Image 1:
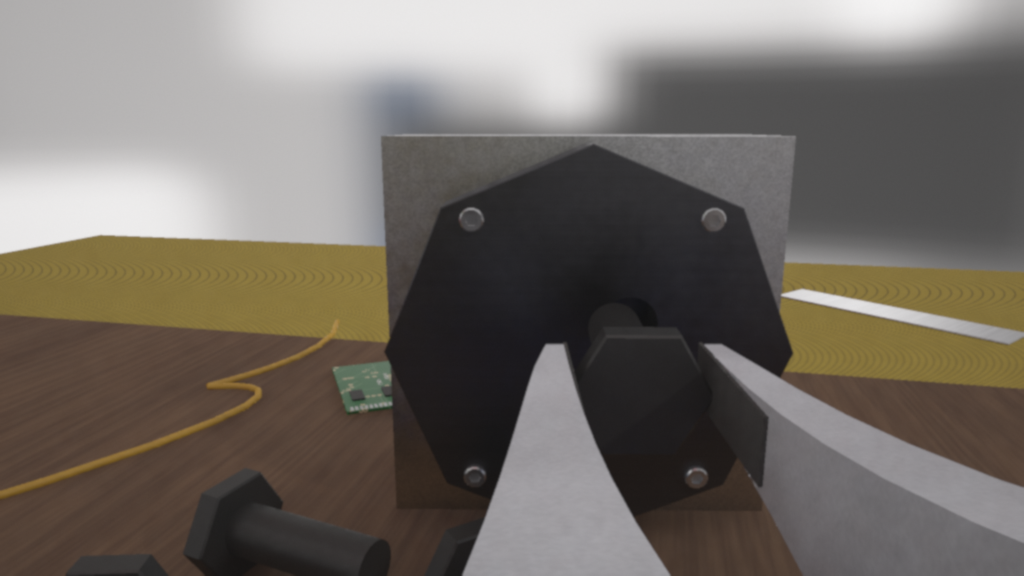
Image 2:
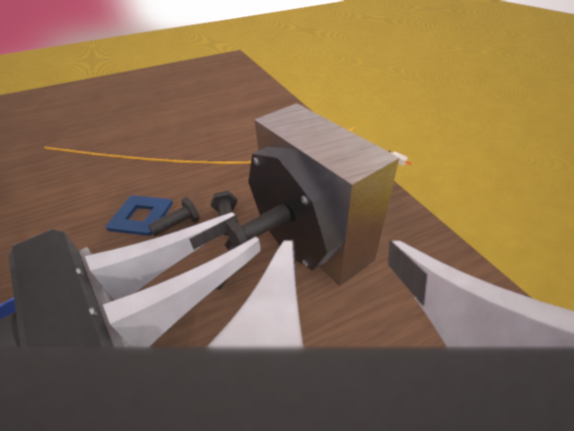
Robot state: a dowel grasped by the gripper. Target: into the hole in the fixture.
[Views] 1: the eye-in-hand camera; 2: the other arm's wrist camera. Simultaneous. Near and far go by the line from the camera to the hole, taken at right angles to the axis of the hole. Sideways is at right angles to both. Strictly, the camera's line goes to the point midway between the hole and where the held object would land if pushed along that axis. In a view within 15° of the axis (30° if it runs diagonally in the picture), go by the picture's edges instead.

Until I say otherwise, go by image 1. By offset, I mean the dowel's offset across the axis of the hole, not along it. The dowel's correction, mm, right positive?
4.3 mm
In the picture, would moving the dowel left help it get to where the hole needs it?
No
